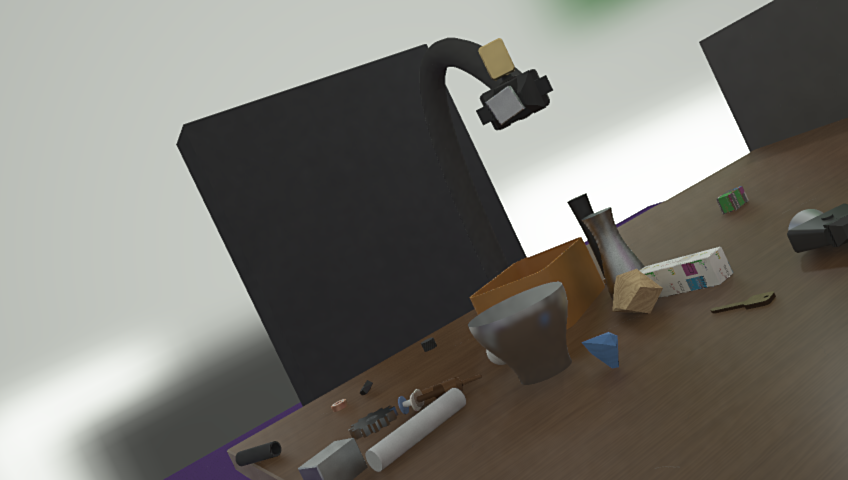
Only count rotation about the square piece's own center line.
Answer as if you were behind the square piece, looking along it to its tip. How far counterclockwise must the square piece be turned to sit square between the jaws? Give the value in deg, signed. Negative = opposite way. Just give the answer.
9
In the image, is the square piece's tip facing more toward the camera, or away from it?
toward
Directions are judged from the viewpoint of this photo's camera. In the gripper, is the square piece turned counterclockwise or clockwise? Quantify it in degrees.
counterclockwise, 9 deg
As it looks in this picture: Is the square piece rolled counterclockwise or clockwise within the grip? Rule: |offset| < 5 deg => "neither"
counterclockwise
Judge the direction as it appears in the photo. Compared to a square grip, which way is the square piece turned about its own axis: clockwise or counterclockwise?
counterclockwise
